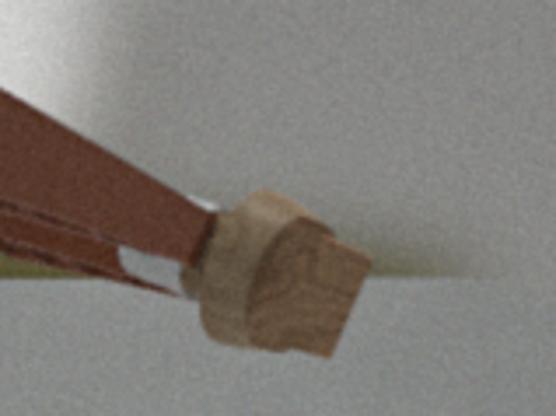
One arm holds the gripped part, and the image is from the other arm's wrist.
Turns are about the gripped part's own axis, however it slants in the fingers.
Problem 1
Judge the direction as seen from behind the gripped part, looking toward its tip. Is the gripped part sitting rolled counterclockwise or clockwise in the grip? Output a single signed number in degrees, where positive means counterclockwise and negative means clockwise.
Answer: -11
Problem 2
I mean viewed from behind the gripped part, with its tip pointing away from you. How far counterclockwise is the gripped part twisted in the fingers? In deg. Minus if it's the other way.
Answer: -11
